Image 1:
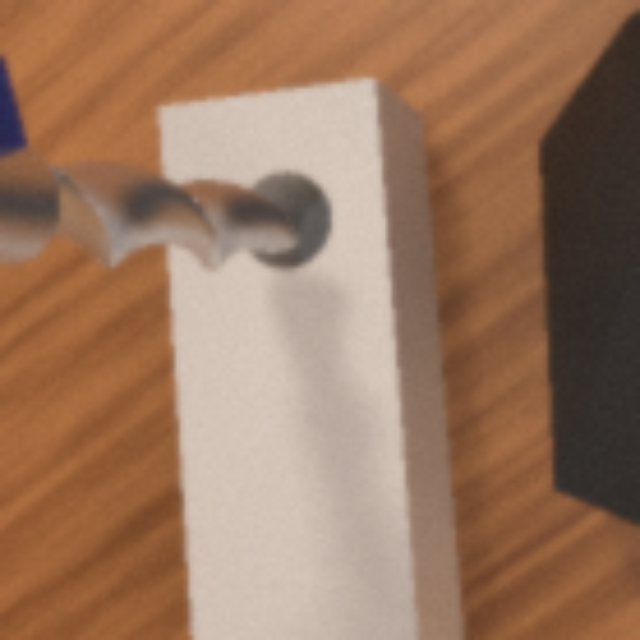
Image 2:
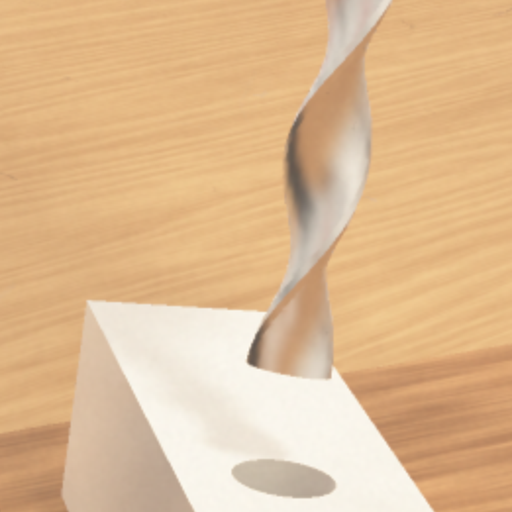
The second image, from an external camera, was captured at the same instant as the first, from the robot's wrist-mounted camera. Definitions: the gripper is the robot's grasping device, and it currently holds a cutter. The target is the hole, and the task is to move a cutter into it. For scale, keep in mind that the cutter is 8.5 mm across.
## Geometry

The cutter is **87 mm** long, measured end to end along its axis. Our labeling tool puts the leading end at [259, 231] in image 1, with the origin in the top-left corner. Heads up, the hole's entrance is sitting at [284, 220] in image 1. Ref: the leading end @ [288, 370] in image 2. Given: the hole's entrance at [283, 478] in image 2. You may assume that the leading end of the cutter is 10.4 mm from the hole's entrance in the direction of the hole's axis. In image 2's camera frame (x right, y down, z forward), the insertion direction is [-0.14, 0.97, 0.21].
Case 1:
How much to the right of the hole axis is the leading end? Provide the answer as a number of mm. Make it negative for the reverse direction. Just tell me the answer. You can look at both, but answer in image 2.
-1.1
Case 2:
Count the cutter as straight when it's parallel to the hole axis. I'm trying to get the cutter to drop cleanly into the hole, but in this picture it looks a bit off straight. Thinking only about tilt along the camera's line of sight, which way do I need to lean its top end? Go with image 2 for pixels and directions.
Toward the camera
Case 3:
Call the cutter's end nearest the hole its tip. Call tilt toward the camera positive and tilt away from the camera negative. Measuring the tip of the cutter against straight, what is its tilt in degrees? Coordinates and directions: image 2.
+3°
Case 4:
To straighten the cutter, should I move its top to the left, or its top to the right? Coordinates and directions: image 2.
Top to the left
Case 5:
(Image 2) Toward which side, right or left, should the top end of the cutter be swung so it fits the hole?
left
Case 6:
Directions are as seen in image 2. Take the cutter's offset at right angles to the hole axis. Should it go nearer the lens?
Yes
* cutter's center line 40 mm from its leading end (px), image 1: [67, 210]
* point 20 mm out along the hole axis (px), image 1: [220, 200]
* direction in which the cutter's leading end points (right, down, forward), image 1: [0.34, 0.01, 0.94]
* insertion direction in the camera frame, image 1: [0.30, 0.06, 0.95]
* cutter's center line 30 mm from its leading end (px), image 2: [342, 73]
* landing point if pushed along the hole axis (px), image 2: [274, 470]
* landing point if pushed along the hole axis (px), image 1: [290, 240]
